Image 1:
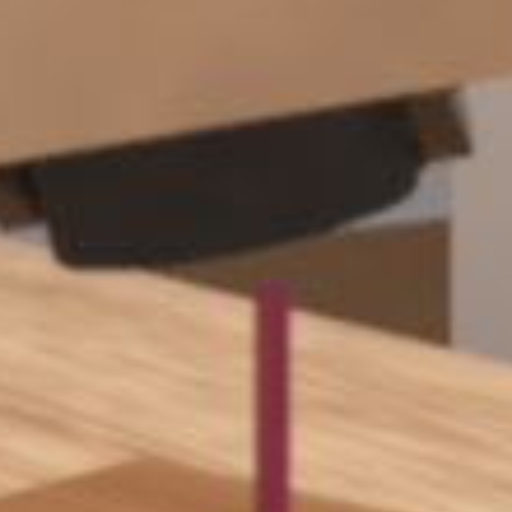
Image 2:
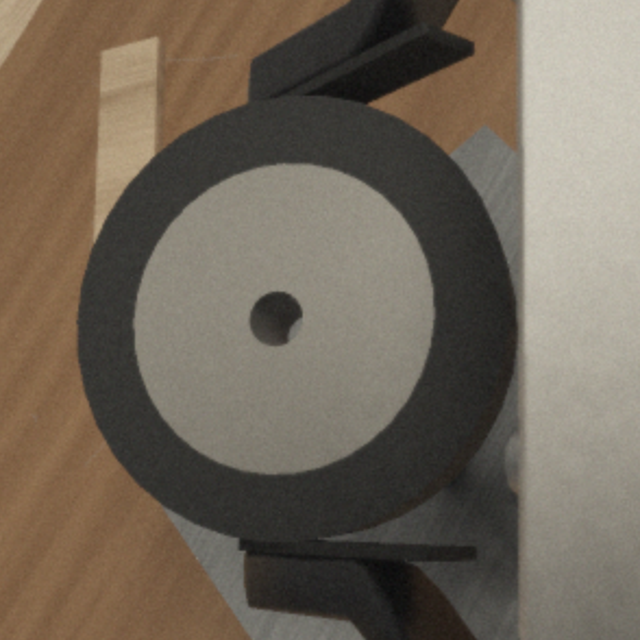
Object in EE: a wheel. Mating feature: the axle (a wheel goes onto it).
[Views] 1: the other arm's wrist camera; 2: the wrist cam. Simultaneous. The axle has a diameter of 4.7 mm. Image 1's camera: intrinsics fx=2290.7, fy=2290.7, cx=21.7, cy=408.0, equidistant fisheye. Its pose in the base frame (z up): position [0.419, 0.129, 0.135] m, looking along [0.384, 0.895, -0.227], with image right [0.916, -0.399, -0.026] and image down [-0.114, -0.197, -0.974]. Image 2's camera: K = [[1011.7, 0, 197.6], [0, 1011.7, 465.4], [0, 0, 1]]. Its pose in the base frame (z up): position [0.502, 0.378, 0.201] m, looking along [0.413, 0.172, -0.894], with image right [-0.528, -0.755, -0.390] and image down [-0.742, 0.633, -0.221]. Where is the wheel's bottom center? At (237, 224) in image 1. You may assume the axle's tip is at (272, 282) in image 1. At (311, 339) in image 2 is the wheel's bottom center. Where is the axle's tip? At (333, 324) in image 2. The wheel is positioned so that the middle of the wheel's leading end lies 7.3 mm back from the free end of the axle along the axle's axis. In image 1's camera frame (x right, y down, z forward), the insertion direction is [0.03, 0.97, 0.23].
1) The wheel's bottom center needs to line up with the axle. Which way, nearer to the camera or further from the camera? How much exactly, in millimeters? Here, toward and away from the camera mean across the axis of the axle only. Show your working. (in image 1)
Image 1: bottom at (237, 224), axle at (272, 282)
Image 2: bottom at (311, 339), axle at (333, 324)
Let g be the gap along the axis, d the offset away from image 1's camera, and s the offset to the right in image 1
s ≈ -4.3 mm
In image 1 it looks 7.4 mm out along the axis: 0.98 g + 0.17 d = 7.4
In image 2 it looks -3.0 mm across the axis (right is positive): -0.89 d + 0.45 s = -3.0
Solving: g = 7.3 mm, d = 1.2 mm
So: 1.2 mm nearer
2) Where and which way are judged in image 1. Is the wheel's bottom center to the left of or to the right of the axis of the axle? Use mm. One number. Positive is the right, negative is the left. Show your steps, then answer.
Bottom at (237, 224), axle at (272, 282)
Gap along the axis ≈ 7.3 mm
Pushed straight on, it lands at (238, 281)
Its miss has a component of 34.4 px to the left
Scale that way ≈ 7.95 px/mm
Offset = 34.4 / 7.95 = 4.3 mm
So: -4.3
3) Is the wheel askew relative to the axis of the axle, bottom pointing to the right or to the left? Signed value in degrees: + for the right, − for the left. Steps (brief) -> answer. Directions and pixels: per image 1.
Bottom at (237, 224)
10 mm back along its center line: (220, 146)
If it were straight, that would be at (236, 144)
The difference has a component of 16.2 px to the left
At about 8.01 px/mm, that's 16.2 / 8.01 = 2.0 mm
Its top leans asin(2.0 / 10) = 12° that way, so its bottom points to the right
So: 12
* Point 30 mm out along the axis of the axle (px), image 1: (270, 43)
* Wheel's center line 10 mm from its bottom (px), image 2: (288, 326)
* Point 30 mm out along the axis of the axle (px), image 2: (251, 220)
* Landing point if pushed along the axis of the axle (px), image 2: (328, 358)
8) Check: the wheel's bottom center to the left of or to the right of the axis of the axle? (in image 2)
Left
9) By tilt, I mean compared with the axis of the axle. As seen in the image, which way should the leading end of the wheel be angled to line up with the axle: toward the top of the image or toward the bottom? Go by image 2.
bottom
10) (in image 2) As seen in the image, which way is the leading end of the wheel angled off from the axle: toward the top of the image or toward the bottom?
top
